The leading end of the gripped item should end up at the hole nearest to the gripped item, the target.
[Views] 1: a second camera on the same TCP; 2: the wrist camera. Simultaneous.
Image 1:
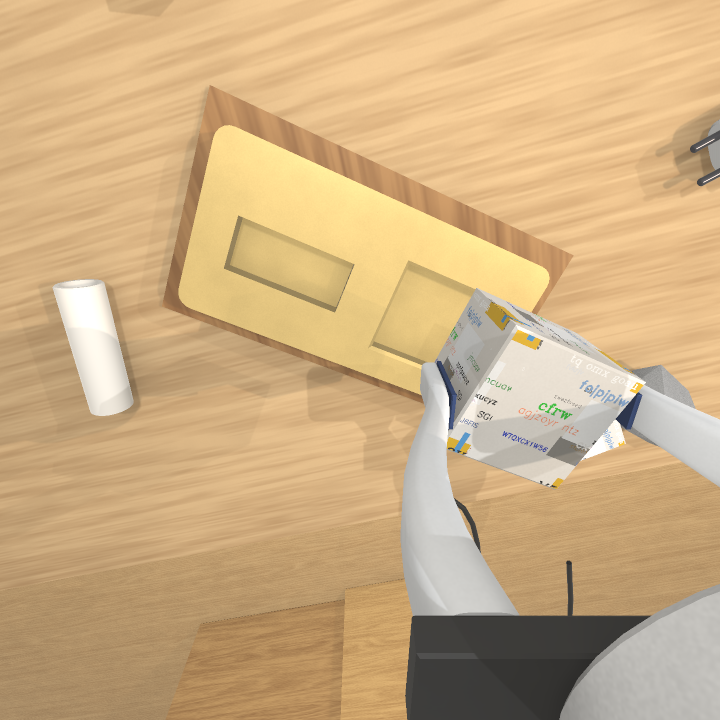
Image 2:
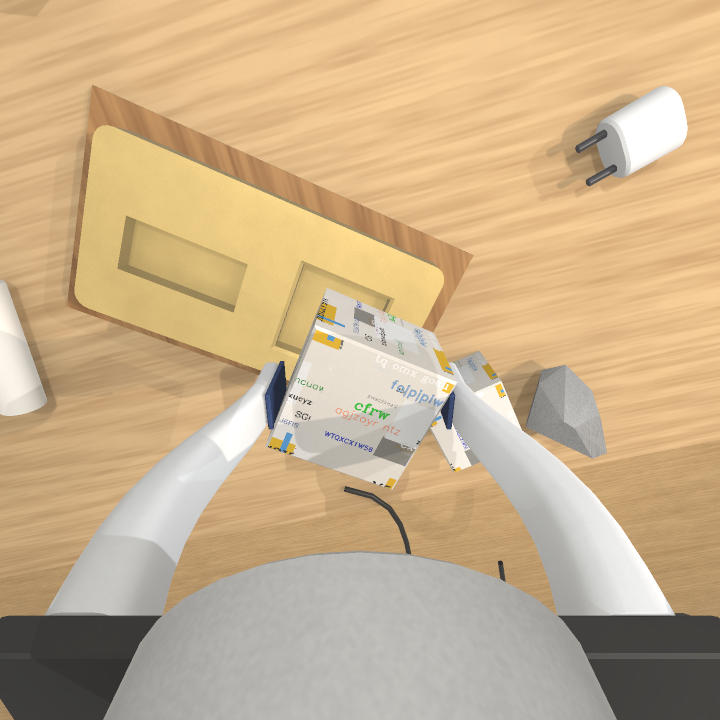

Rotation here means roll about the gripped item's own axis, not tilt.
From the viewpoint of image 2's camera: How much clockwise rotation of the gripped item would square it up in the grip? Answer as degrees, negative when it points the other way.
-23.4
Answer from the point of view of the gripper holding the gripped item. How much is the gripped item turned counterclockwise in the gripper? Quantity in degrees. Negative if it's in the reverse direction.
-23.4
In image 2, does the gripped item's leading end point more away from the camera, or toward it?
Away
